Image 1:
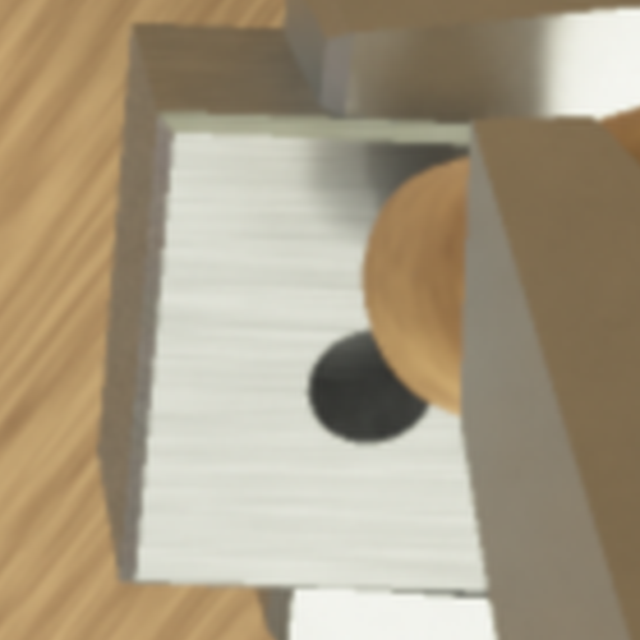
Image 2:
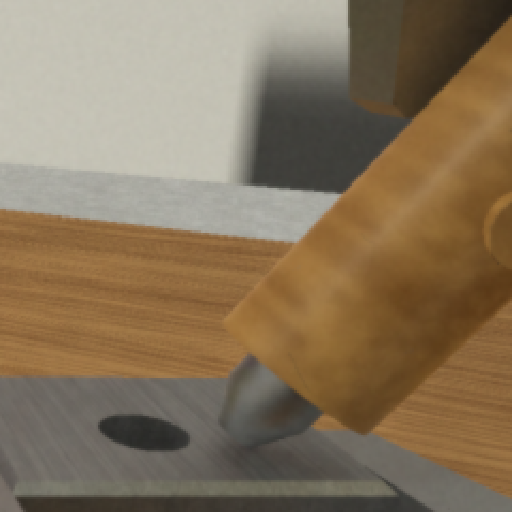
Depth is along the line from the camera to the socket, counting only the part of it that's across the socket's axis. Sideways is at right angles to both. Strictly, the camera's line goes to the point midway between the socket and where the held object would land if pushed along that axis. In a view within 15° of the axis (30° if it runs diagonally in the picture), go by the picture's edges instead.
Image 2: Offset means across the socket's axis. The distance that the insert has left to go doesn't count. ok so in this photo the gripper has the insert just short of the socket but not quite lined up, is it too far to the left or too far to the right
too far to the right

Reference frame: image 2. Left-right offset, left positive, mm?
-8 mm

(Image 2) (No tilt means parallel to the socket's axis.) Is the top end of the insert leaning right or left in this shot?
Right.

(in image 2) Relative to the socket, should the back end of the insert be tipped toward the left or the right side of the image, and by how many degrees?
Toward the left side, 33 degrees
